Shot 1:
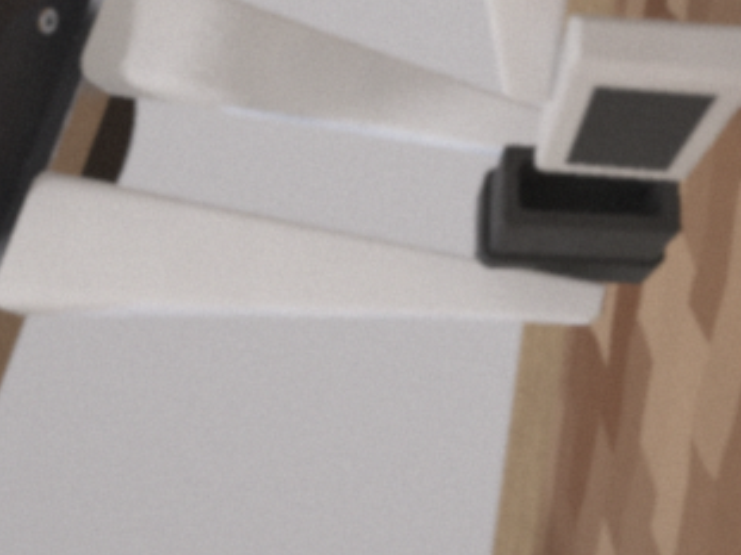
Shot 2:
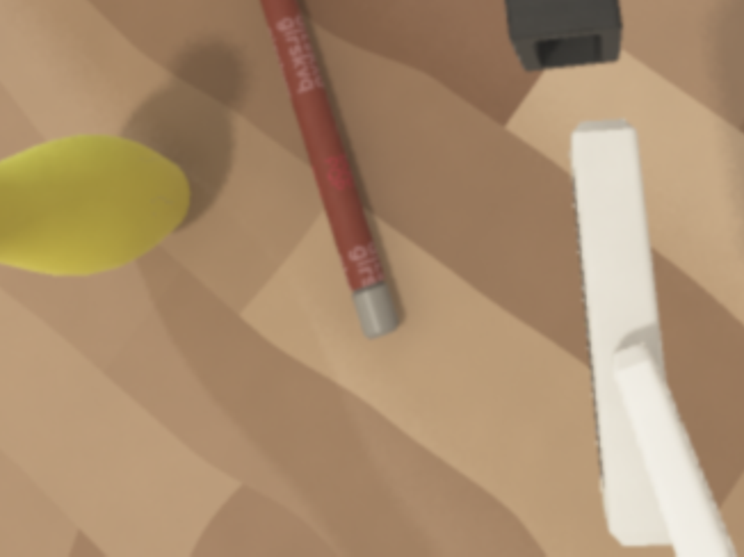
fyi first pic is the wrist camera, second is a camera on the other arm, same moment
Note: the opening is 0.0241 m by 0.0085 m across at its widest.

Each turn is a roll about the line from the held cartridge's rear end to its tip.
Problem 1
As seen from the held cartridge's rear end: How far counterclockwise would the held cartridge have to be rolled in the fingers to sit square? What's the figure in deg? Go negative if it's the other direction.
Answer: +4
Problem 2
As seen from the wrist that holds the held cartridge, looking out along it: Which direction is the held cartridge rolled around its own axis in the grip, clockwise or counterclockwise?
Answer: clockwise
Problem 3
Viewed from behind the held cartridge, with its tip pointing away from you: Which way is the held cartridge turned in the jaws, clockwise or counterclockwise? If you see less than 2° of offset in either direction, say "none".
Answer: clockwise
